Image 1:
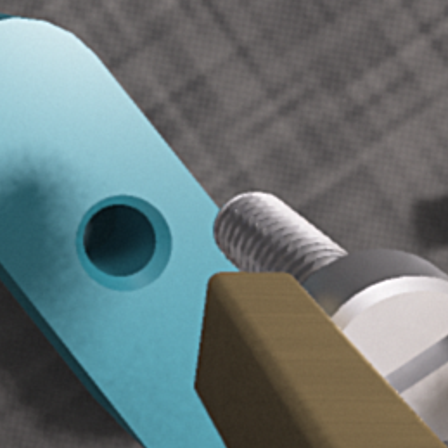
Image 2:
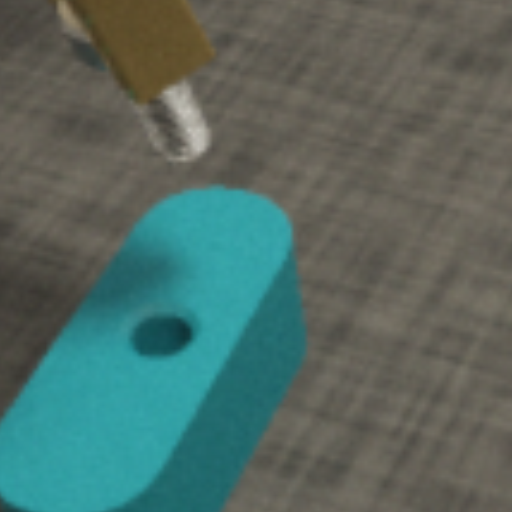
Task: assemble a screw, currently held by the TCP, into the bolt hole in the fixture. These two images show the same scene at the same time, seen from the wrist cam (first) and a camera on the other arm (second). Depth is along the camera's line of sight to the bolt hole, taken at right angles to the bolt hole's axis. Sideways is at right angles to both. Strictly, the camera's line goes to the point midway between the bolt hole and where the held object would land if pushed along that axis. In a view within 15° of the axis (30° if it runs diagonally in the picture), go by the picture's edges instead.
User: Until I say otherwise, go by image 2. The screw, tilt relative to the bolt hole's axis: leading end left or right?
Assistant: Right

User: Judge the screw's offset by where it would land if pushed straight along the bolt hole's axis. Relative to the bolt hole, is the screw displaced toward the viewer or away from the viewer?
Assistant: Away from the viewer

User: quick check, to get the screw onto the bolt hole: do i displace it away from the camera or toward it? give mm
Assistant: toward the camera, 2 mm

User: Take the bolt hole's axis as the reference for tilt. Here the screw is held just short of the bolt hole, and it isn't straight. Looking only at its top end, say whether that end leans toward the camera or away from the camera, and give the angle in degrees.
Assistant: Toward the camera, 4°

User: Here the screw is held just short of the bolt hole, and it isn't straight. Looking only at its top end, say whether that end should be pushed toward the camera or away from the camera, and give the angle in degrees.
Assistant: Away from the camera, 4°
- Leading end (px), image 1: [250, 226]
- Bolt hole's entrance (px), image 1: [123, 243]
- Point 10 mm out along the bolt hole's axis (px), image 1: [155, 263]
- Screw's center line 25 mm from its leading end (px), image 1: [397, 355]
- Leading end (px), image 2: [183, 143]
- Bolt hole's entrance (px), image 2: [159, 329]
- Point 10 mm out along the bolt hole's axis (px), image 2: [148, 282]
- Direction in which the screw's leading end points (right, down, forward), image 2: [0.17, 0.55, 0.82]
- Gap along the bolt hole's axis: 32 mm
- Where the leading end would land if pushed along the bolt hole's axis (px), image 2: [215, 307]
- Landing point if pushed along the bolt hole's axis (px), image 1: [127, 169]

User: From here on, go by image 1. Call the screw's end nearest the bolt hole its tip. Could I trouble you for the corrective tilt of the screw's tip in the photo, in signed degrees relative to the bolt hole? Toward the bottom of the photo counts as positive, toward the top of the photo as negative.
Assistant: +10°

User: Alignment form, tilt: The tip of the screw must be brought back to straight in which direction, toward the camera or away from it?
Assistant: The tip must be brought back 6° away from the camera.

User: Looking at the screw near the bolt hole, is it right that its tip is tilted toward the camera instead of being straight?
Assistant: Yes
